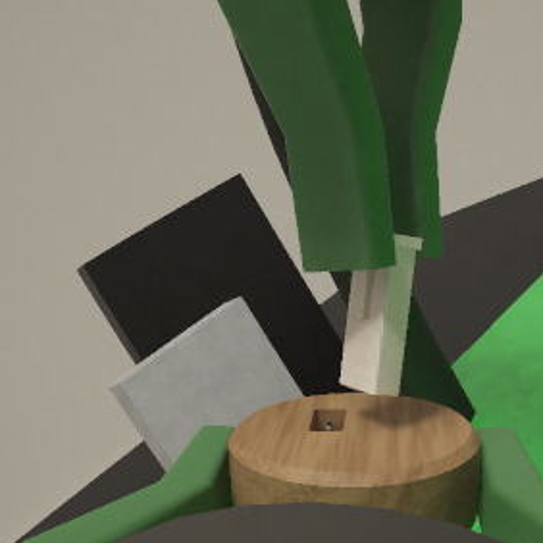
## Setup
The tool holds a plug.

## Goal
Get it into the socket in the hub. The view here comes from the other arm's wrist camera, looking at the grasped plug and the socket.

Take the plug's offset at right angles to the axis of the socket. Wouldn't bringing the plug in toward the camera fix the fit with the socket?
No
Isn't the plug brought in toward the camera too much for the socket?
Yes
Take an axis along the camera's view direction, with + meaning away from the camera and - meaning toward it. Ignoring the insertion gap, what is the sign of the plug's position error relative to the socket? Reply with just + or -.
-
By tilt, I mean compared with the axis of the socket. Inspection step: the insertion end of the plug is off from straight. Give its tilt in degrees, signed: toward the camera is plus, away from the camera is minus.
8°
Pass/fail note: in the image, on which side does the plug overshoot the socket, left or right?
Right
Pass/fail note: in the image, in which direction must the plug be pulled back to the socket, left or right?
Left
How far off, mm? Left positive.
-7.4 mm
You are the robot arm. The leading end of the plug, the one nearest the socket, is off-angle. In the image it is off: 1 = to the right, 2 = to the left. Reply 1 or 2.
2
